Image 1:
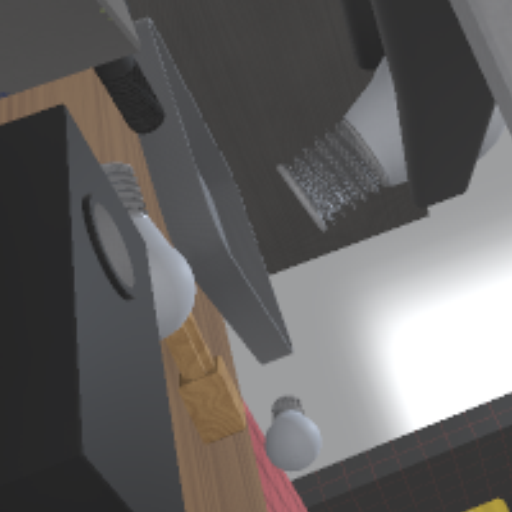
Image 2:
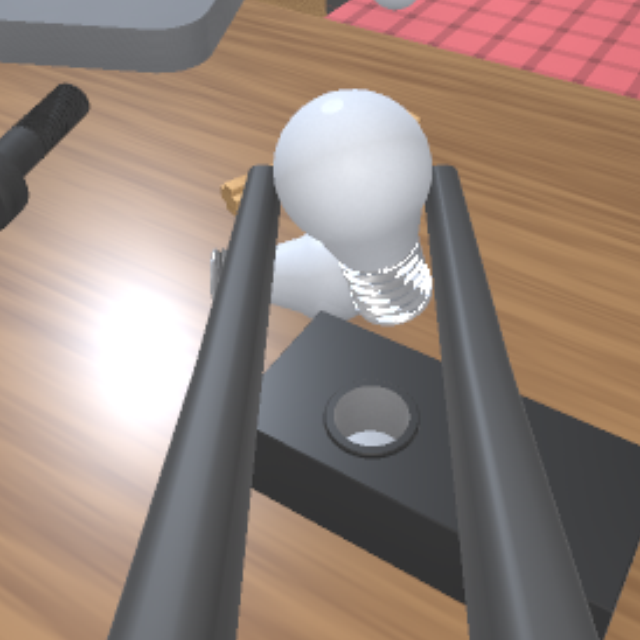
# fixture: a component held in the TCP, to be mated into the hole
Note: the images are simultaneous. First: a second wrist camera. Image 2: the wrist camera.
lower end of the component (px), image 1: (299, 199)
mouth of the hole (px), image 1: (114, 245)
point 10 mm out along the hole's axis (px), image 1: (163, 228)
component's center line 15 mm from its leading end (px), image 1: (359, 157)
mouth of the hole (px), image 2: (371, 415)
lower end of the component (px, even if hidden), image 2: (394, 296)
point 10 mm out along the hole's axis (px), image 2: (372, 386)
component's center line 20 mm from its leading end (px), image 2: (372, 228)
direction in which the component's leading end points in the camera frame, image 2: [0.24, 0.73, 0.64]
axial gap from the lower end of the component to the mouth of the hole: 37.4 mm
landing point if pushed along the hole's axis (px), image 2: (389, 414)
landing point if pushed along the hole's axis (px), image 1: (121, 265)
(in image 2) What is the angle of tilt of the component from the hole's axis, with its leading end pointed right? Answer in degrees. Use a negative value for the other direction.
13.9
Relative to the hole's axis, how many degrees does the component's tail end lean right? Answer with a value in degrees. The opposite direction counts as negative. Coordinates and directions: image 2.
-13.9
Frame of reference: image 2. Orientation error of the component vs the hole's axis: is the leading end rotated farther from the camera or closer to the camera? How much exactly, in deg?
5.5 deg farther
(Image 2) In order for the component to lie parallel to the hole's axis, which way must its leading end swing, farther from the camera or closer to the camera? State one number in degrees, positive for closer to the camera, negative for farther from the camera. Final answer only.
5.5
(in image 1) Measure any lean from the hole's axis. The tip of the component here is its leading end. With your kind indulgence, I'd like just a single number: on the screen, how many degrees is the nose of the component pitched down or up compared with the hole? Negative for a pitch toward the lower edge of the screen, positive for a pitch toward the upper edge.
-14.9°
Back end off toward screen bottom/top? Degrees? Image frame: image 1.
Toward screen top, 14.9°
